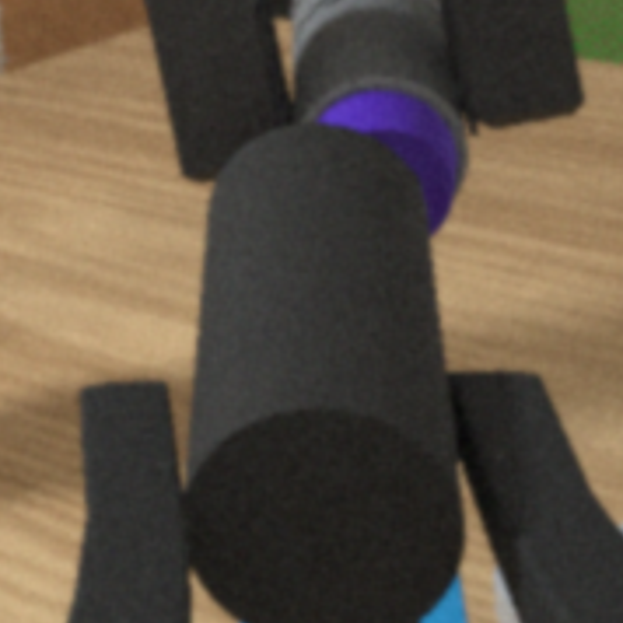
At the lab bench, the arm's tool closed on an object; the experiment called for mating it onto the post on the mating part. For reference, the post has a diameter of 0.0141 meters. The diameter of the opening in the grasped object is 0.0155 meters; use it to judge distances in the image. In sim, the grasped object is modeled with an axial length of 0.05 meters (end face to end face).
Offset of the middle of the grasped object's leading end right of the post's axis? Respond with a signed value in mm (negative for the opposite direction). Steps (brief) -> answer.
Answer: Leading end at [316, 220], post at [385, 216]
Gap along the axis ≈ 1.8 mm
Pushed straight on, it lands at [316, 212]
Its miss has a component of 68.8 px left
Scale that way ≈ 11.31 px/mm
Offset = 68.8 / 11.31 = 6.1 mm
Answer: -6.1

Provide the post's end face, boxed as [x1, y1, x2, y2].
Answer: [361, 195, 409, 237]

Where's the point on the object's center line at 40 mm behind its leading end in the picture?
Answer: [320, 456]

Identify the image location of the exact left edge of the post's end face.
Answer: [361, 217]

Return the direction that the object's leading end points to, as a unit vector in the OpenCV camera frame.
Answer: [0.17, -0.35, 0.92]

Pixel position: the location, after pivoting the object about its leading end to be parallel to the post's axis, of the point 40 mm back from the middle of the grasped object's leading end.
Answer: [320, 456]

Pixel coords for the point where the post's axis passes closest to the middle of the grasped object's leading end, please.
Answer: [385, 224]
